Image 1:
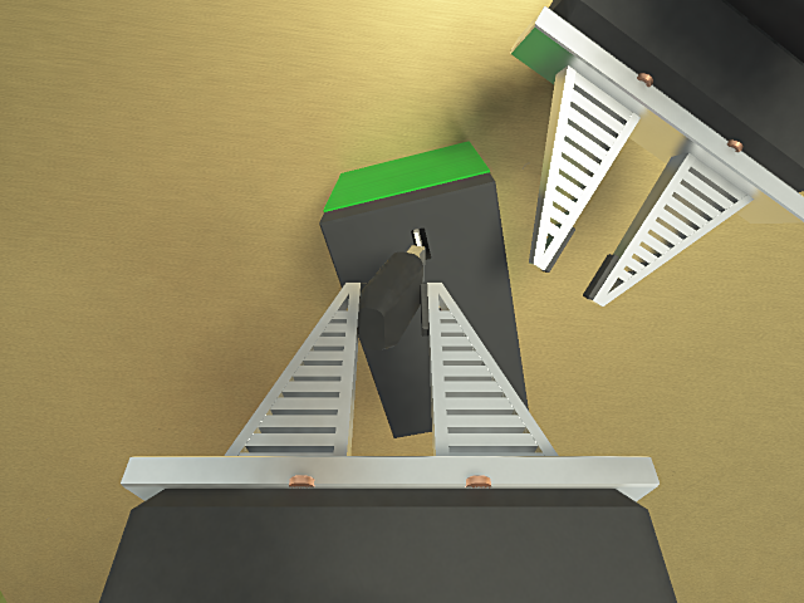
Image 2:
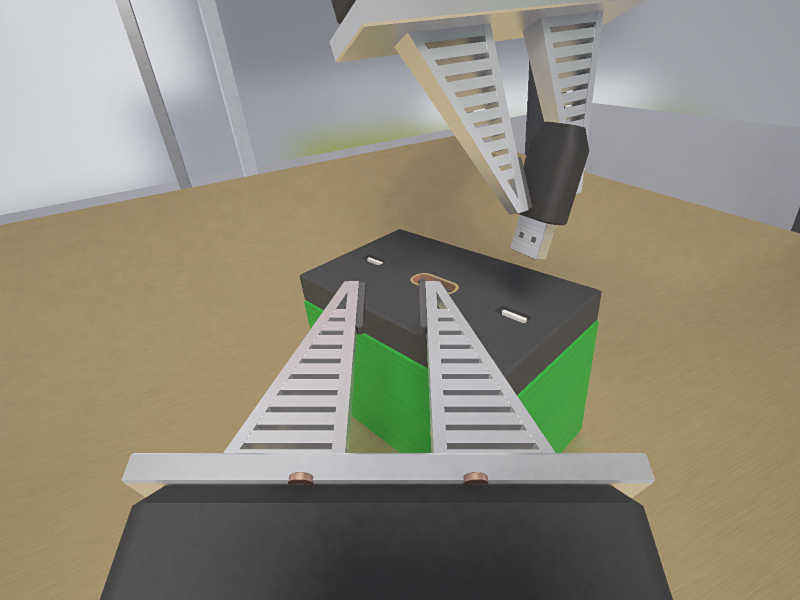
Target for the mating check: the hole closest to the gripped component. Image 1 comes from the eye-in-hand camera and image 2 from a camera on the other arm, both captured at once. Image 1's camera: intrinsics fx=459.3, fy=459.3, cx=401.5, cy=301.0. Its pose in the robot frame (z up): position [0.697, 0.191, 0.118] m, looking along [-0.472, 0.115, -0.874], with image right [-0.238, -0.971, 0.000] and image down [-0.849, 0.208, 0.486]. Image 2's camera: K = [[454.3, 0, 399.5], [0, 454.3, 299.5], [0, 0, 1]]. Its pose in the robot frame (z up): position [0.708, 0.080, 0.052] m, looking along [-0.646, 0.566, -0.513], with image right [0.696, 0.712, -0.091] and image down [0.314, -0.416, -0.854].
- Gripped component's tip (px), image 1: (418, 263)
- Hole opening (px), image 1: (421, 244)
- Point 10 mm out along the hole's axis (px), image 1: (422, 255)
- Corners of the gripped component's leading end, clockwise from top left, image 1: (411, 245), (425, 246), (424, 281), (411, 279)
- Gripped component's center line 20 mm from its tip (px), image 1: (397, 292)
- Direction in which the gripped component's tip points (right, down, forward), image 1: [0.32, -0.47, 0.82]
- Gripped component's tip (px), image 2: (527, 254)
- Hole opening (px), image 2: (512, 314)
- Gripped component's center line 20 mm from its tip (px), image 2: (545, 192)
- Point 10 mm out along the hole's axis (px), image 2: (513, 289)
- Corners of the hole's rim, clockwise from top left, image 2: (493, 311), (502, 305), (532, 317), (524, 323)
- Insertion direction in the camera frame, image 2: [0.09, 0.85, 0.51]
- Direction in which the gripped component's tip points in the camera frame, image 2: [-0.18, 0.92, 0.35]
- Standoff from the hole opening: 24 mm
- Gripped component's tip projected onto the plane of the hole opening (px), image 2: (523, 316)
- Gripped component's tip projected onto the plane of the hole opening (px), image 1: (416, 235)
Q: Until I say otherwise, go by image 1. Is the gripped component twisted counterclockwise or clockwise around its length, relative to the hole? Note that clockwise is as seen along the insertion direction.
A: Clockwise
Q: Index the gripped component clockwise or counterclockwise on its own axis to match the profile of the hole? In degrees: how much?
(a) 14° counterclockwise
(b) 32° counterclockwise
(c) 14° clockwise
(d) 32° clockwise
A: a
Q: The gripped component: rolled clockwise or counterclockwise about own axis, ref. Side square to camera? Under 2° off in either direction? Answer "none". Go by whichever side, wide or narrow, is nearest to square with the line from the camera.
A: Counterclockwise
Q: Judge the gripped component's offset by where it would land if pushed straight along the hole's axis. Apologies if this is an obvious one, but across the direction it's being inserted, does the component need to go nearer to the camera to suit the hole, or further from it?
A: further
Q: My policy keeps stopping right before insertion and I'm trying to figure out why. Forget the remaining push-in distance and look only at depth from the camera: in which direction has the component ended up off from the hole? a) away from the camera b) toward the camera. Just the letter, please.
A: b
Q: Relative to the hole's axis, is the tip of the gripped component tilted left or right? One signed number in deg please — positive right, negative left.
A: 18
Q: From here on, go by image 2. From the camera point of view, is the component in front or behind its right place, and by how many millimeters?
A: In front, 1 mm
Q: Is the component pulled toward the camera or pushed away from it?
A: pulled
